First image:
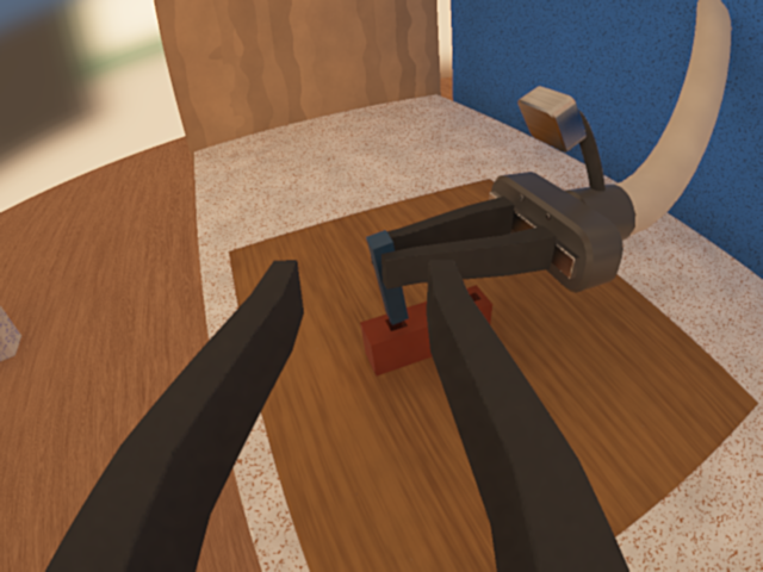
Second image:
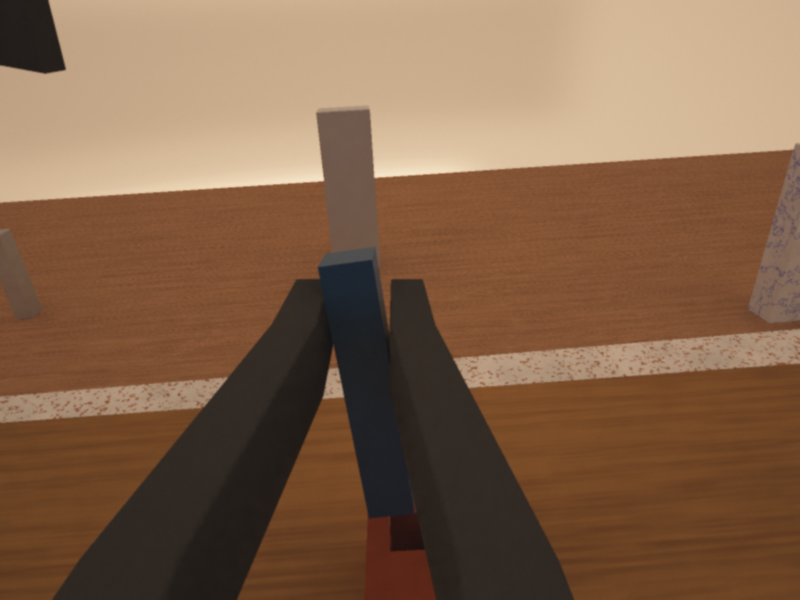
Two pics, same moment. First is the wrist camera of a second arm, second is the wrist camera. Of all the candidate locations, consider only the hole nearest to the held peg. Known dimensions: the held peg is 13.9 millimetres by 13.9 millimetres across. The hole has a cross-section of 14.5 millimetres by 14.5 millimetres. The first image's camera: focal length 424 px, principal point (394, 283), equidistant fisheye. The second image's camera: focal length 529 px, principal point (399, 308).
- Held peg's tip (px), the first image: (397, 315)
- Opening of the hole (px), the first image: (396, 323)
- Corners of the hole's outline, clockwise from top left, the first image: (384, 319), (401, 314), (408, 326), (391, 331)
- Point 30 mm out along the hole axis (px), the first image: (393, 295)
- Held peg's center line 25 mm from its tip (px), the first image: (392, 294)
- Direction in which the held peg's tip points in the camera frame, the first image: [0.15, 0.67, 0.73]
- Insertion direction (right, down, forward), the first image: [0.07, 0.77, 0.64]
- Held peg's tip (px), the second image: (392, 500)
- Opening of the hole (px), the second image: (412, 531)
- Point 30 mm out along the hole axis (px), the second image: (408, 460)
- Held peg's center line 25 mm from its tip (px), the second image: (379, 432)
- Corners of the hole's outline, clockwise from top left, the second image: (389, 514), (432, 511), (436, 549), (389, 551)
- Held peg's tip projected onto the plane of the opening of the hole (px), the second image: (394, 530)
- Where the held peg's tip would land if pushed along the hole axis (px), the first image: (398, 327)

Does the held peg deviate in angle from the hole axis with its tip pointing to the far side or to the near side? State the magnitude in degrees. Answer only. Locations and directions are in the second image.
Near side, 7.4°

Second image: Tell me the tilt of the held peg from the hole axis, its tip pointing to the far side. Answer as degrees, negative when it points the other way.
-7.4

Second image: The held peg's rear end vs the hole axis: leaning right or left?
Left

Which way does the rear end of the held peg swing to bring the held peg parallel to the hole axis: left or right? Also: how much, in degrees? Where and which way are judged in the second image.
Right, 5.2°
